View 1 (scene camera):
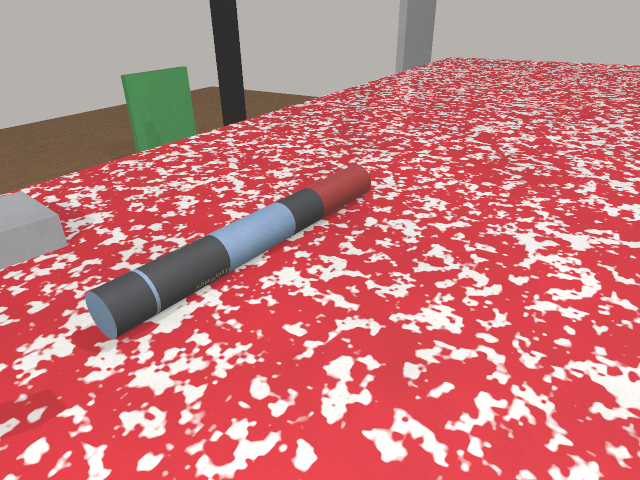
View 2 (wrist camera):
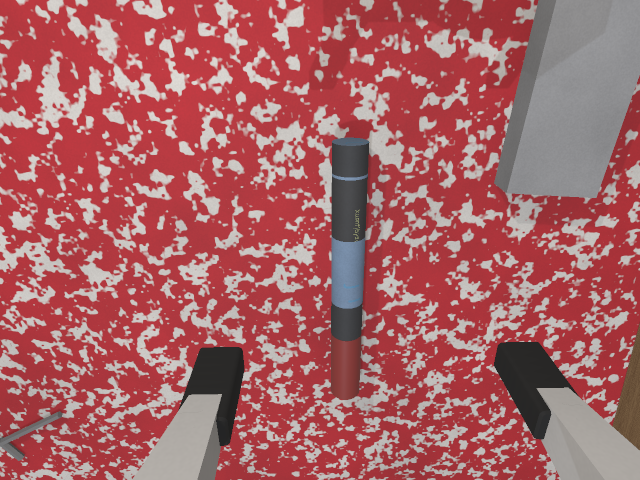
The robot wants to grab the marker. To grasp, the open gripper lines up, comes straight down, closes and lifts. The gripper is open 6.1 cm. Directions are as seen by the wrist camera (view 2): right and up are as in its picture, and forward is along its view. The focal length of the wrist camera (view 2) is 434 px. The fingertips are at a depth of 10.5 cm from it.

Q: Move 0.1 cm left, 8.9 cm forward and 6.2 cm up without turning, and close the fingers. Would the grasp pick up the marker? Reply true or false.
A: true

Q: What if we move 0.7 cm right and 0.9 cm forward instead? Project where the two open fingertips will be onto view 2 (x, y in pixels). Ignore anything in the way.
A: (277, 349) and (508, 345)

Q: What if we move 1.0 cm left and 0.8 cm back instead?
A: (192, 368) and (465, 363)

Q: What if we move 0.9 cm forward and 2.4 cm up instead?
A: (249, 257) and (481, 253)

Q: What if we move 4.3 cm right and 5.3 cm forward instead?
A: (387, 318) and (553, 316)

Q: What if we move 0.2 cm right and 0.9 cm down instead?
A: (253, 395) and (504, 390)

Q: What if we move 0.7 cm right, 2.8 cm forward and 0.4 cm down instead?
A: (284, 346) and (482, 342)
